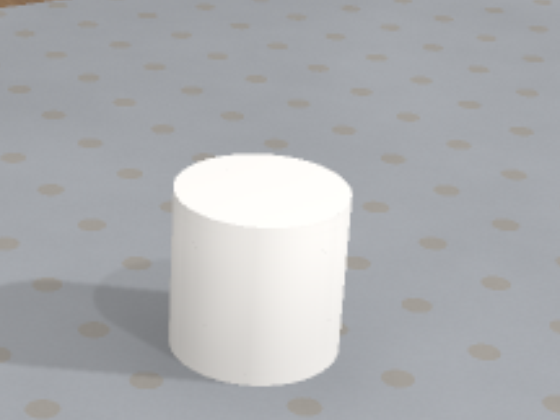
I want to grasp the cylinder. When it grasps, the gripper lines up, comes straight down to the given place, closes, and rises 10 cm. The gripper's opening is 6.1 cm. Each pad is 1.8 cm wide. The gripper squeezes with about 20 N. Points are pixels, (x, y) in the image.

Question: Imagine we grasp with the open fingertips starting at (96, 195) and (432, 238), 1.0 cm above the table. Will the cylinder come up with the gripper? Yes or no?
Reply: No
